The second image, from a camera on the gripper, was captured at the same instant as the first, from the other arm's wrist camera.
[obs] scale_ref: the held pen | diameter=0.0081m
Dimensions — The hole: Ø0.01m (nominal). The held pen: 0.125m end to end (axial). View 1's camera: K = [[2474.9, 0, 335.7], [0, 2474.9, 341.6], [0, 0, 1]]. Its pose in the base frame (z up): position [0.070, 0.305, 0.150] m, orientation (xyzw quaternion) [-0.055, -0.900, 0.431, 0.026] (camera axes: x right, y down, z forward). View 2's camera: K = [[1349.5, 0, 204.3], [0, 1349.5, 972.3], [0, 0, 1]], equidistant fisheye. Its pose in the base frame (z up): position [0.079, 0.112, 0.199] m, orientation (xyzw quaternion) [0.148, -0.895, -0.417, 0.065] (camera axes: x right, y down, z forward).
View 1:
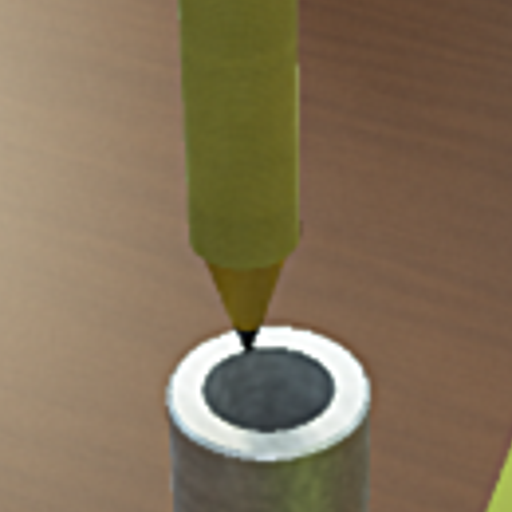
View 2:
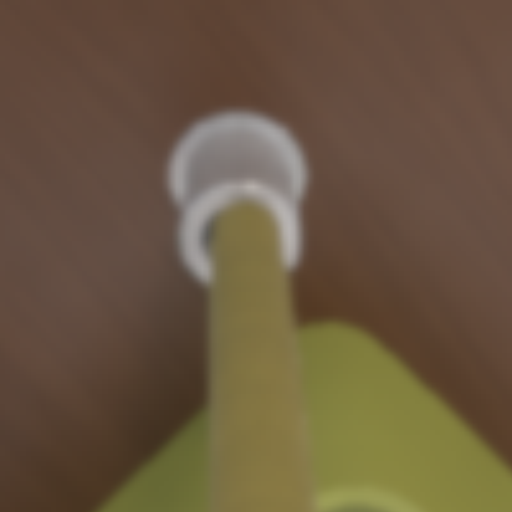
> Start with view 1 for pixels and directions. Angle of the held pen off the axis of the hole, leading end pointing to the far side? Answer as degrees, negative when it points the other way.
0.0
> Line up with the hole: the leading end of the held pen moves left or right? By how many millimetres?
Right, 1.5 mm
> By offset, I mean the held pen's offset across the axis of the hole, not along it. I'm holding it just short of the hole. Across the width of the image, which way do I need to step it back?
To the right.
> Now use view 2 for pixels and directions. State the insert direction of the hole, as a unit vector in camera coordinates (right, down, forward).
[0.01, -0.76, 0.64]
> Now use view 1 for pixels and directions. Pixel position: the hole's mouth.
[268, 388]
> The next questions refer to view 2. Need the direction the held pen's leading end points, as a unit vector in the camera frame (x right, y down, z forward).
[0.01, -0.76, 0.64]
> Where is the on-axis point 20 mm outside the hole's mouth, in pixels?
[243, 295]
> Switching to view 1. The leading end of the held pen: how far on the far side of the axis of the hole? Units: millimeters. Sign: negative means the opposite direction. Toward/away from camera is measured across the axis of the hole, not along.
4.6
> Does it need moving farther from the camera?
No.
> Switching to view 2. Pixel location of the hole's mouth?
[240, 240]
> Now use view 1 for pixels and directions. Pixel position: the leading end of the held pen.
[248, 348]
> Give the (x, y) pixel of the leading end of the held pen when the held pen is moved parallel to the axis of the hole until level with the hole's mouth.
[248, 350]
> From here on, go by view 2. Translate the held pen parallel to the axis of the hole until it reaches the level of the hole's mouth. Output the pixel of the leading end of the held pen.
[244, 205]
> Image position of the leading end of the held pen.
[244, 205]
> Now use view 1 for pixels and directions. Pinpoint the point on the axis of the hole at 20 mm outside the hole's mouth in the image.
[263, 166]
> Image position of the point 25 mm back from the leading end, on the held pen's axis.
[239, 67]
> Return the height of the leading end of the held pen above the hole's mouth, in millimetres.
0.2 mm
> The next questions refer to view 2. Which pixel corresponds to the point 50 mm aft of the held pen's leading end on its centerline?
[254, 363]
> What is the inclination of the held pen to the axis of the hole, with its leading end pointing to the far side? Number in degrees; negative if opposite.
0.0
